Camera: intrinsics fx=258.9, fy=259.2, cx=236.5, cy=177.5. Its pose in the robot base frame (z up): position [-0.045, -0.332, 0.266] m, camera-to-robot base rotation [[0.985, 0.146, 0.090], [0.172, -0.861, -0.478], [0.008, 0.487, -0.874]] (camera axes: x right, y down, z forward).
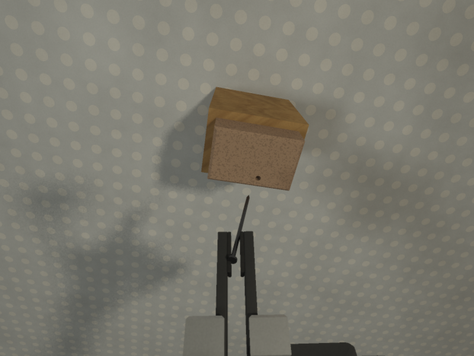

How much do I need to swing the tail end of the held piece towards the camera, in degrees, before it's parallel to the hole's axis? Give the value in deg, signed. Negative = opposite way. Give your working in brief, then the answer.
Tip at (248, 195)
30 mm back along its center line: (239, 230)
If it were straight, that would be at (251, 228)
The difference has a component of 1.1 px farther from the camera
At about 1.59 px/mm, that's 1.1 / 1.59 = 0.7 mm
Its tail end leans asin(0.7 / 30) = 1° that way, so its tip points closer to the camera
Final answer: 1
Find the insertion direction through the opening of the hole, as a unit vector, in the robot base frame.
[0.00, 0.00, -1.00]
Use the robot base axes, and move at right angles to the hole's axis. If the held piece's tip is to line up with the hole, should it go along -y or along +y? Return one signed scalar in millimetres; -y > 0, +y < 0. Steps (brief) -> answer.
Move right ≈ 7.3 mm, along [0.95, 0.31, 0.00]
Move farther from the camera ≈ 9.0 mm, along [0.31, -0.95, 0.00]
y: 7.3 × 0.31 + 9.0 × -0.95 = -6.3 mm
Final answer: 6.3
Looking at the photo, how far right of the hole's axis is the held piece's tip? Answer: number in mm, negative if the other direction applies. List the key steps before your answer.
Tip at (248, 195), hole at (258, 178)
Gap along the axis ≈ 34.1 mm
Pushed straight in, it lands at (246, 168)
Its miss has a component of 10.3 px left
Scale that way ≈ 1.41 px/mm
Offset = 10.3 / 1.41 = 7.3 mm
Final answer: -7.3
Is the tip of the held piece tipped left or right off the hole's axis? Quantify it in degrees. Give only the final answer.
Right, 11°
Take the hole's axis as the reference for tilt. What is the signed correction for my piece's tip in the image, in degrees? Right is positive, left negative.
-11°
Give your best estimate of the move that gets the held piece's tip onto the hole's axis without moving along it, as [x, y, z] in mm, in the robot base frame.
[9.7, -6.3, 0.0]
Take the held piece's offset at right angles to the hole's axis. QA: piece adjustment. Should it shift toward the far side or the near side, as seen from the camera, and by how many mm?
Far side, 9.0 mm
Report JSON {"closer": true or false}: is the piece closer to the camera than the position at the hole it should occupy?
{"closer": true}
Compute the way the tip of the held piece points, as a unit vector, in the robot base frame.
[0.18, 0.08, -0.98]
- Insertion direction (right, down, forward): [-0.01, -0.49, 0.87]
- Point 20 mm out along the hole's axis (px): (260, 193)
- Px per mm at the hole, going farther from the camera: 1.2
